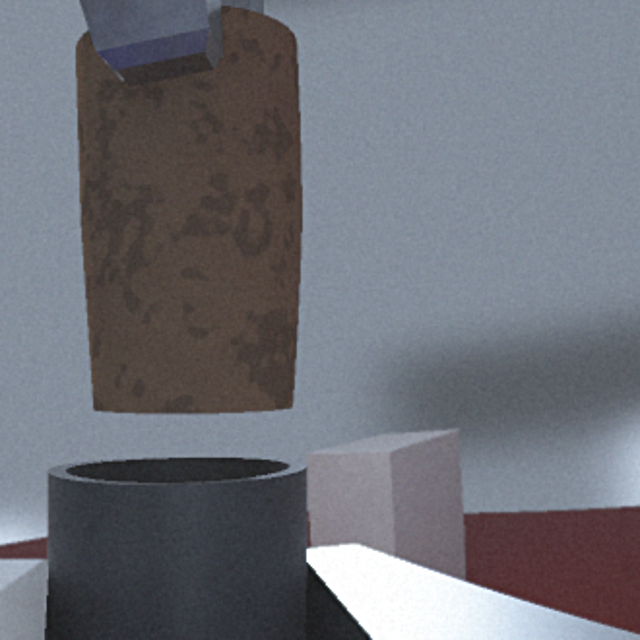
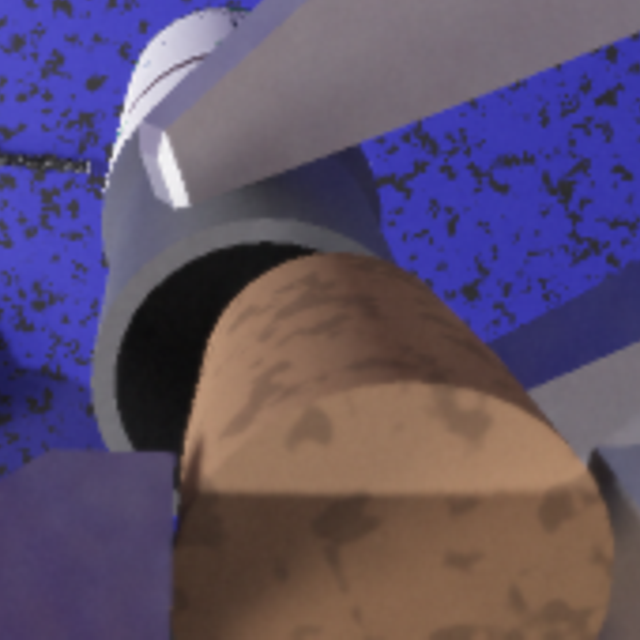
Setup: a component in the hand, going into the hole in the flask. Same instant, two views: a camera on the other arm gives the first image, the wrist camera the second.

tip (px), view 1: (193, 409)
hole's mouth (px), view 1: (177, 468)
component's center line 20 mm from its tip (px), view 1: (191, 198)
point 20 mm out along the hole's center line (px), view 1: (174, 269)
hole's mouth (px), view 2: (263, 382)
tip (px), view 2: (334, 377)
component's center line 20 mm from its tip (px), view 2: (364, 480)
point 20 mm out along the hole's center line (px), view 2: (277, 485)
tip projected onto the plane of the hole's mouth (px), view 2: (327, 350)
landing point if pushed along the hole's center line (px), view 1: (193, 474)
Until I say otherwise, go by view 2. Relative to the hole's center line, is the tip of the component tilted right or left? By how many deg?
0 degrees
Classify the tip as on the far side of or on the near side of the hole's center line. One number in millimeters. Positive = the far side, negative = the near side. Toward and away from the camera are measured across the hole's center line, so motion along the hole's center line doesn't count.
-1.5
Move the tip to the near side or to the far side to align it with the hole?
far side
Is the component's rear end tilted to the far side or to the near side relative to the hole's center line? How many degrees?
near side, 1 degree
